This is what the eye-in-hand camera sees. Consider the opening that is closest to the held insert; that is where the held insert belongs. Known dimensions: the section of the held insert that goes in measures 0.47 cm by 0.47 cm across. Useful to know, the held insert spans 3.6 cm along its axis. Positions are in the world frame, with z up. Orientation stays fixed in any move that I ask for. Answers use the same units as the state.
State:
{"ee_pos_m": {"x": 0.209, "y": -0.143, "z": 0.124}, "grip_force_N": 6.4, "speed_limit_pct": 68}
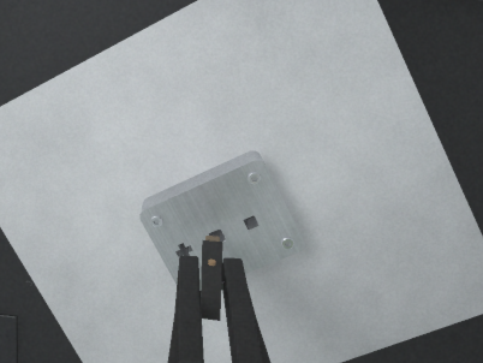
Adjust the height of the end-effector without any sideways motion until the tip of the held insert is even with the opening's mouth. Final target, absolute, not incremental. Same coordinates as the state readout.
{"x": 0.209, "y": -0.143, "z": 0.115}

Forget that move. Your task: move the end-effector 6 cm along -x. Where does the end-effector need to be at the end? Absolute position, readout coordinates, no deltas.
{"x": 0.149, "y": -0.143, "z": 0.124}
